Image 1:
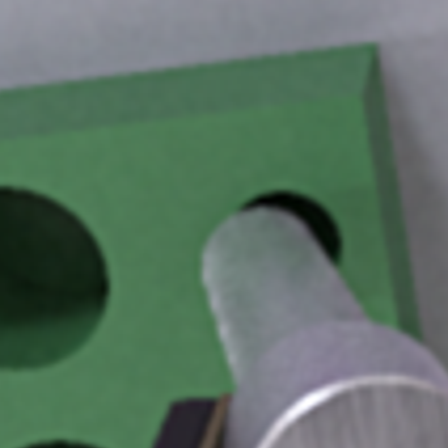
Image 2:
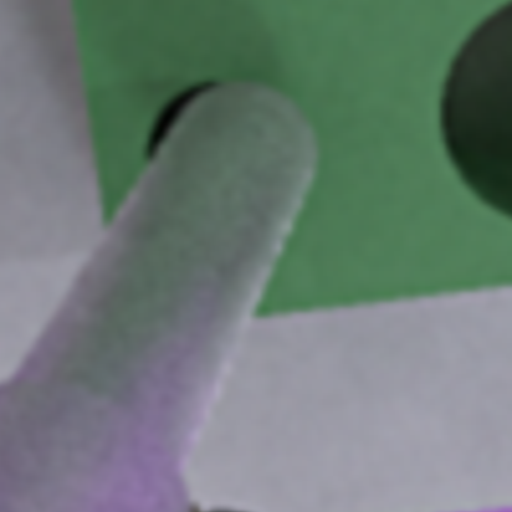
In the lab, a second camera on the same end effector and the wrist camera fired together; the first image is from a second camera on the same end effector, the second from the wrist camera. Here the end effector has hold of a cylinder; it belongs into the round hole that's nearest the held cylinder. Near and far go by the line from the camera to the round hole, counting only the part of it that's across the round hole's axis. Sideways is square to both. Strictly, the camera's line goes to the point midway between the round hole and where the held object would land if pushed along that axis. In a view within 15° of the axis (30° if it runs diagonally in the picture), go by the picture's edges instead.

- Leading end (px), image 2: (244, 150)
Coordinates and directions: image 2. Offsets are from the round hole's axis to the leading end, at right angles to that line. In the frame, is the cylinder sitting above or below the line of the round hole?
Above
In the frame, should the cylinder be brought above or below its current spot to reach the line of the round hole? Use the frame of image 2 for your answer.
Below
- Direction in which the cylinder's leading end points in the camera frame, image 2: [0.22, -0.40, 0.89]
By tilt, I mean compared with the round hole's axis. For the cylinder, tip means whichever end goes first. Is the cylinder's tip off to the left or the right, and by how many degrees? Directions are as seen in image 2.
The right, 14°
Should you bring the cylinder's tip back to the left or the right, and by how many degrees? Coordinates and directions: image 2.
The left, 14°
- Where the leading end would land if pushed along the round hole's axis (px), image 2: (243, 140)
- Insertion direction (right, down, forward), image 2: [-0.01, -0.29, 0.96]
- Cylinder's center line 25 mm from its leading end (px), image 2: (201, 231)
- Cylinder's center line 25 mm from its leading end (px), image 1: (279, 303)
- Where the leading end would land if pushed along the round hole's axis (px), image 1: (265, 255)
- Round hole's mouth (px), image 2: (218, 152)
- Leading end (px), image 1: (261, 265)
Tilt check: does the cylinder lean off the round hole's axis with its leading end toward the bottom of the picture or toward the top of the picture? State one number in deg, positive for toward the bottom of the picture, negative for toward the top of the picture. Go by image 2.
-7
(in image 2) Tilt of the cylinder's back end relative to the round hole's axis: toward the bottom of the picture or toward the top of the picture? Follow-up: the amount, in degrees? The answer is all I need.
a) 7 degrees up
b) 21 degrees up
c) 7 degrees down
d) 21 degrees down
c
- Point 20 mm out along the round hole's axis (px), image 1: (268, 292)
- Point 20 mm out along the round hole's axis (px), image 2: (223, 195)
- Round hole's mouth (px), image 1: (284, 246)
